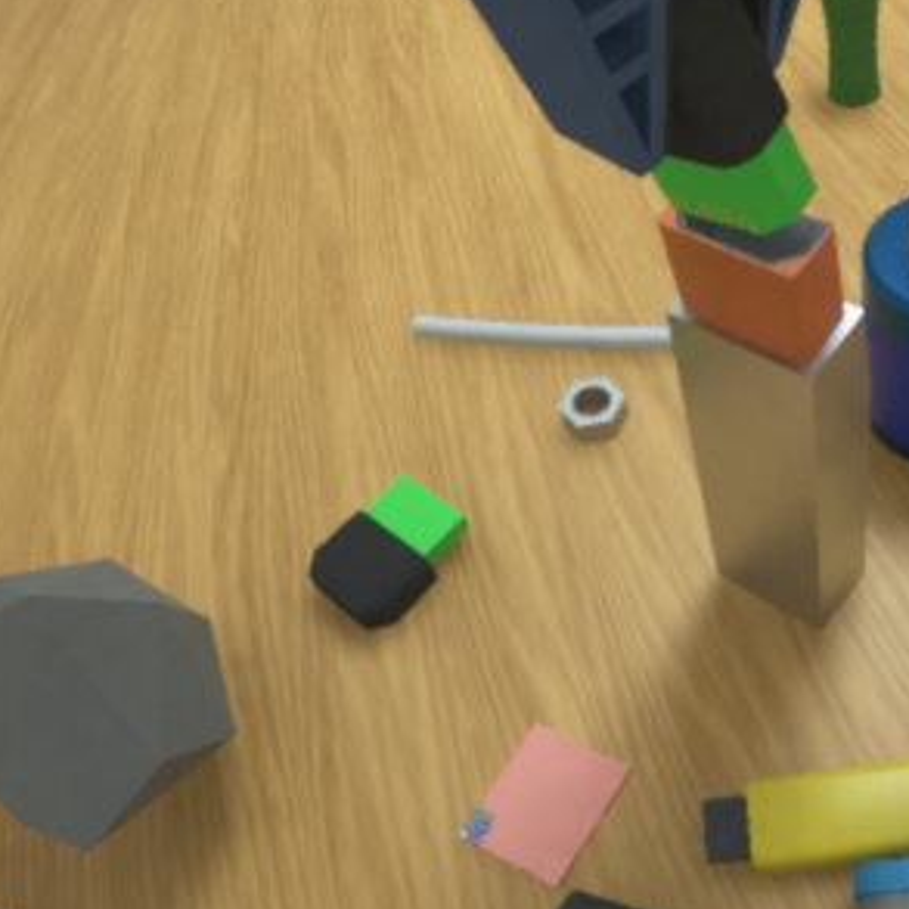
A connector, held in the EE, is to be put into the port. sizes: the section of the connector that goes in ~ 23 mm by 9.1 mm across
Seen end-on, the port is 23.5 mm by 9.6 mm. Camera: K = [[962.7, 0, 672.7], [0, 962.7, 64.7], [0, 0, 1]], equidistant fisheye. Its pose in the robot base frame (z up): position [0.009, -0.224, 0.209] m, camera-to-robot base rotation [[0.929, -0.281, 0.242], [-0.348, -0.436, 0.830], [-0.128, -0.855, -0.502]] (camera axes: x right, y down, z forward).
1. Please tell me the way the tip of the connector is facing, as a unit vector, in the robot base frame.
[0.31, 0.00, -0.95]
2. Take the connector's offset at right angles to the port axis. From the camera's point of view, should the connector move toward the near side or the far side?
Toward the far side.
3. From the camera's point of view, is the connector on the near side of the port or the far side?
The near side.
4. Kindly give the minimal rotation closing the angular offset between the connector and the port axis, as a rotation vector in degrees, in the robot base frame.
[3, 12, 1]
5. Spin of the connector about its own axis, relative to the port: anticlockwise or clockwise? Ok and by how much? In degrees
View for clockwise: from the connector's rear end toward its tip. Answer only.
0 deg
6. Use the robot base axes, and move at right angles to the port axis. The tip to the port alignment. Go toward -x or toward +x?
+x
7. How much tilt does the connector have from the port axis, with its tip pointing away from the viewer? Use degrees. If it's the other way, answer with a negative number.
0
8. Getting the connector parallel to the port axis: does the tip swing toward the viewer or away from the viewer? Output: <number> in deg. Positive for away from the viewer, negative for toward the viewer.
0
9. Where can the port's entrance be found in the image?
(743, 222)
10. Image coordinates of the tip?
(734, 198)
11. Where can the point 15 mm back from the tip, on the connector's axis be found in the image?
(691, 122)
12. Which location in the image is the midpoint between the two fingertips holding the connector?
(673, 98)
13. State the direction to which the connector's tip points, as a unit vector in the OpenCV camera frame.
[0.41, 0.73, 0.55]
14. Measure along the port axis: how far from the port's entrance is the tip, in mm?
12 mm
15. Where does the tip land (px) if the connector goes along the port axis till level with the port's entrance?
(747, 256)
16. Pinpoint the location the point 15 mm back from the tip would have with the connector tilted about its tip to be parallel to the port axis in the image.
(716, 115)
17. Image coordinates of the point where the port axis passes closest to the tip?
(730, 164)
